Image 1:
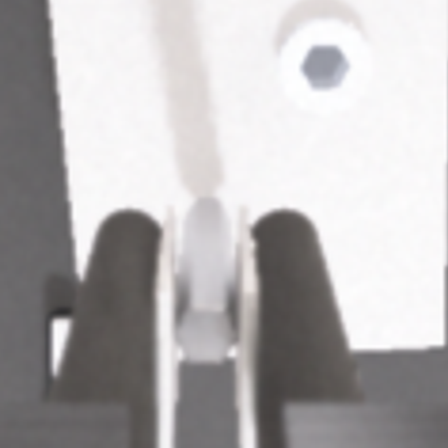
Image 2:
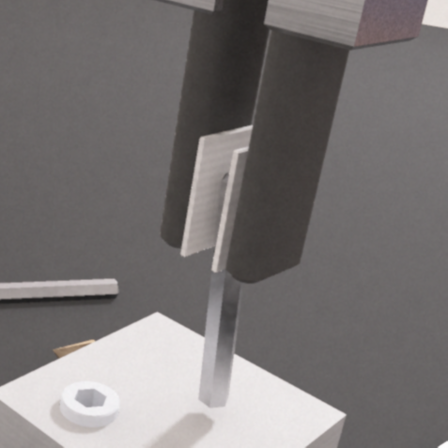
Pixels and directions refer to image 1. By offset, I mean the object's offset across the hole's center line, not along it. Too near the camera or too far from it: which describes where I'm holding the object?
Too far from it.

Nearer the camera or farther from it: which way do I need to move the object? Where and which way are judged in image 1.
Nearer the camera.

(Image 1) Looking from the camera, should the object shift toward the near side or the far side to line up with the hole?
Near side

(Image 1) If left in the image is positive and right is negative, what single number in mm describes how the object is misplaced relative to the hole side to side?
+24 mm

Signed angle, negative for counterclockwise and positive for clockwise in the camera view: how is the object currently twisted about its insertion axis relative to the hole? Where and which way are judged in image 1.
7°

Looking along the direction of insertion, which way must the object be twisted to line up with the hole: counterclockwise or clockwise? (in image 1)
counterclockwise

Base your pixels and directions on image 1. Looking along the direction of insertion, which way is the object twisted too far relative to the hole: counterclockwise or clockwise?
clockwise

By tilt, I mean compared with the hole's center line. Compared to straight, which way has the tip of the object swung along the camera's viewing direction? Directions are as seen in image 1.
Away from the camera
